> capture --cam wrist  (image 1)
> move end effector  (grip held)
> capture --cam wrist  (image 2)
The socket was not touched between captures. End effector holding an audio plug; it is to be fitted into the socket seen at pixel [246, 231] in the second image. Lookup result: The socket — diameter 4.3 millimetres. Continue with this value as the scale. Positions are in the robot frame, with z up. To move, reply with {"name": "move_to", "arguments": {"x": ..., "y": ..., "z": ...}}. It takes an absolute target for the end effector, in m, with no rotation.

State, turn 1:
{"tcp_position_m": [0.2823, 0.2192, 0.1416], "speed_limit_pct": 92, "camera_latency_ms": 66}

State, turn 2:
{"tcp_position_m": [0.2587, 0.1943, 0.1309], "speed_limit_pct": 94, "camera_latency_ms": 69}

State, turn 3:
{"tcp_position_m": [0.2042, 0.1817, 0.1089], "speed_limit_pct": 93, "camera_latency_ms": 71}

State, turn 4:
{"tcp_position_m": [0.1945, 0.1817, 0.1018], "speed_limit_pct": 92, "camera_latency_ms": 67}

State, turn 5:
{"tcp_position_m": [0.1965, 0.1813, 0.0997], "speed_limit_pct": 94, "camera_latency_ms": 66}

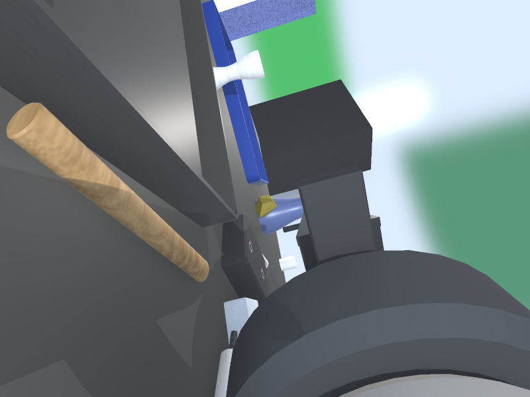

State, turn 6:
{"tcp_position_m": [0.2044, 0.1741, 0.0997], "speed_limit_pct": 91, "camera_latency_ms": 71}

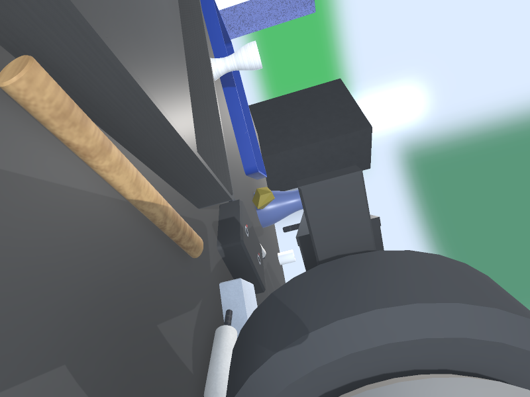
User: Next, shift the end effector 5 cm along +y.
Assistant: {"name": "move_to", "arguments": {"x": 0.2044, "y": 0.2241, "z": 0.0997}}
